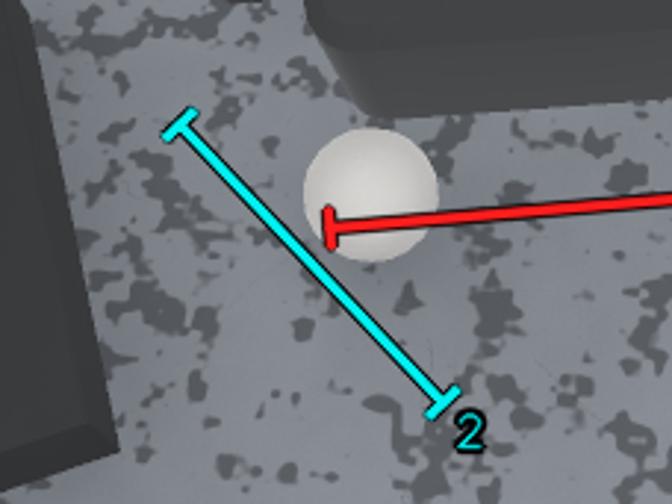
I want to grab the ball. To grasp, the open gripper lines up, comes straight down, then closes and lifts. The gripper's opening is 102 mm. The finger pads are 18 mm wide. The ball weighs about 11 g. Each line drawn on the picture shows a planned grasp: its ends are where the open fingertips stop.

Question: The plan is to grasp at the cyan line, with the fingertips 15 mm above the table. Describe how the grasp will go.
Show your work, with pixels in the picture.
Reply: Open fingertips: (179, 124) and (442, 402)
Way in: clear.
The fingers overlap it by 11 mm from their tips.
They only catch its edge, so the first finger pushes it aside.
Answer: A finger catches its edge, and pushes it aside.
